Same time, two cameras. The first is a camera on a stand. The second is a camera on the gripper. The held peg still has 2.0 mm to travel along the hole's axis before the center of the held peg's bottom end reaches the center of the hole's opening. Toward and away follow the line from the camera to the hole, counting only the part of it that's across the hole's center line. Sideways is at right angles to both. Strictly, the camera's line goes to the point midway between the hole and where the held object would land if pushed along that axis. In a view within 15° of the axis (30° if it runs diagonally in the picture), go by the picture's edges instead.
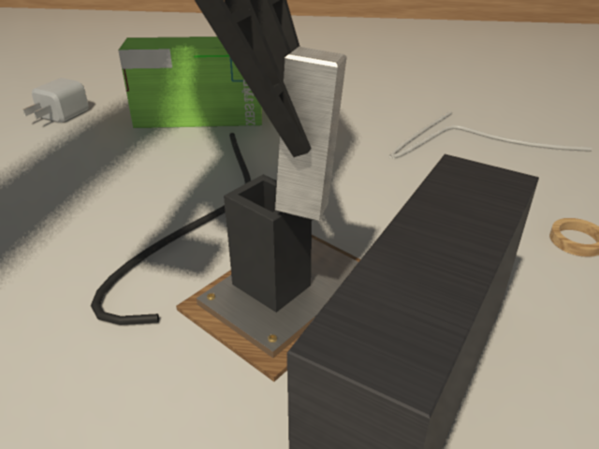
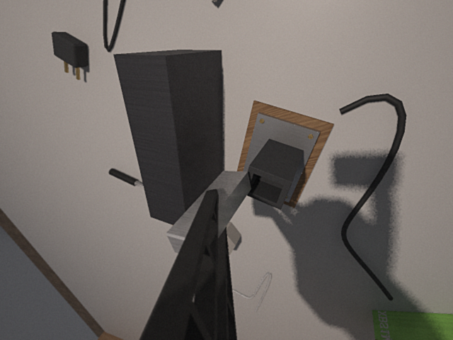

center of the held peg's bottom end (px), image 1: (301, 208)
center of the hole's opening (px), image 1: (267, 195)
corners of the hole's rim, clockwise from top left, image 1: (237, 194), (263, 180), (298, 196), (272, 212)
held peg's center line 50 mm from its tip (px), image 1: (312, 103)
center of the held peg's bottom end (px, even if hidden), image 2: (237, 178)
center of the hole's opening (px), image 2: (265, 188)
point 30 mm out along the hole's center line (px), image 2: (252, 213)
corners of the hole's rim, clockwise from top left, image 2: (253, 173), (283, 185), (276, 203), (248, 191)
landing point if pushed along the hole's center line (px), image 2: (238, 177)
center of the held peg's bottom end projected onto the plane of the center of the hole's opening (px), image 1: (301, 212)
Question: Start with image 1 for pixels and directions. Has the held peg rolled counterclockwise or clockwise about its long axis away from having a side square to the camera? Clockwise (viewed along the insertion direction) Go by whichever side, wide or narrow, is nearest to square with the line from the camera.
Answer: clockwise
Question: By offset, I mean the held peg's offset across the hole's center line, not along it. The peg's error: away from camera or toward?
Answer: Toward the camera.
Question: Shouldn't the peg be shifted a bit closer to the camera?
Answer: No
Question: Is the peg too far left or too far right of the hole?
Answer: right
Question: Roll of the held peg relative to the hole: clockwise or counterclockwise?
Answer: counterclockwise
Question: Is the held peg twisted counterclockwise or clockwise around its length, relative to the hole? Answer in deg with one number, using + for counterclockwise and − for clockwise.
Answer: 23
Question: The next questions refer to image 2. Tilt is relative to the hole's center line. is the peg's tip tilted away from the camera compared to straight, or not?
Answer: no
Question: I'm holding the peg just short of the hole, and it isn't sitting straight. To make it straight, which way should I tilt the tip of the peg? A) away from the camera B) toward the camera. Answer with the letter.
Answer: A
